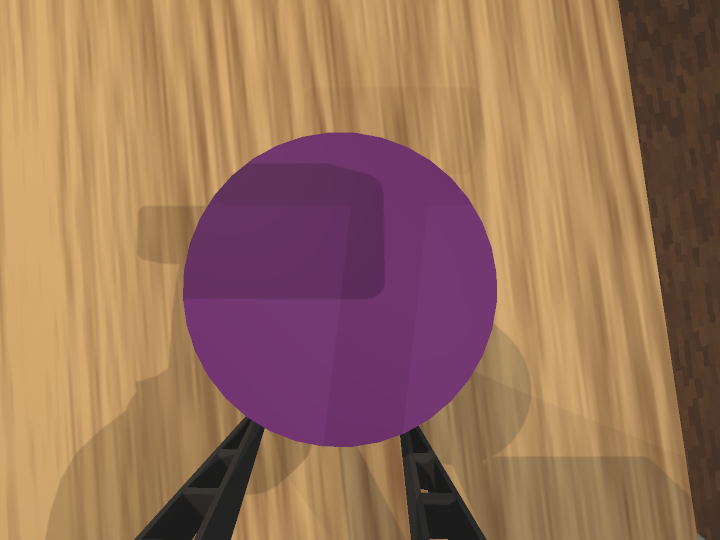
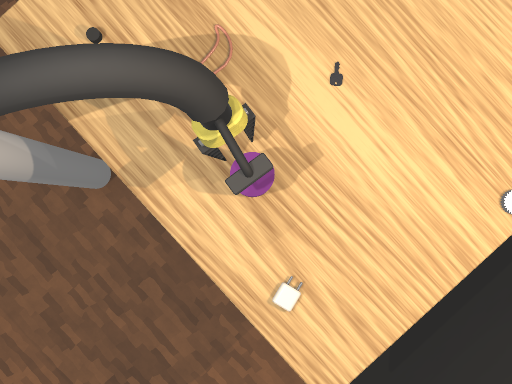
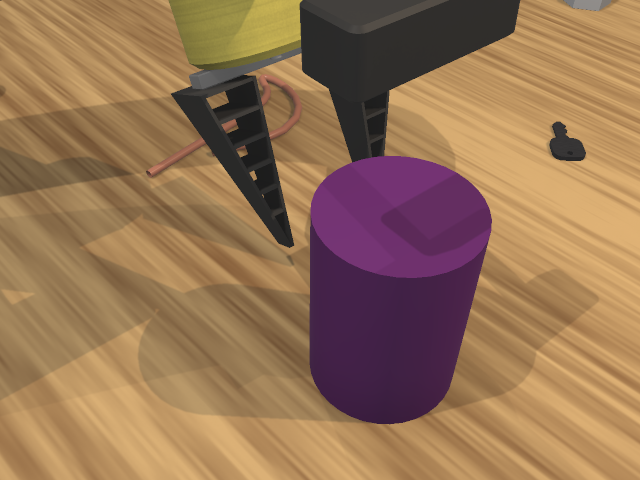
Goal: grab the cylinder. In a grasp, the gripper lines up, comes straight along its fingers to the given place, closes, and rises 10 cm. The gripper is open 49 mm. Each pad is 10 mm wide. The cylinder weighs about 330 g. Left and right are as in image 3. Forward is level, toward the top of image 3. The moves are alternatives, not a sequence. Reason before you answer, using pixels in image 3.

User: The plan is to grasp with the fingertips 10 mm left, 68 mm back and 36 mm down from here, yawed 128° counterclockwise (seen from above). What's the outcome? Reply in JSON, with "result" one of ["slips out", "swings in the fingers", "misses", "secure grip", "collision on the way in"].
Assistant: Open fingertips: (254, 373) and (362, 398)
Their height above the table: 18 mm
Way in: a finger hits the cylinder at (367, 385).
Answer: {"result": "collision on the way in"}

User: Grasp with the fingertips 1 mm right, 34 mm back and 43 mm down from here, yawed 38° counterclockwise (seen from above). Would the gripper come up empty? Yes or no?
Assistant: Open fingertips: (317, 376) and (341, 297)
Their height above the table: 11 mm
Way in: a finger hits the cylinder at (320, 366).
Answer: Yes
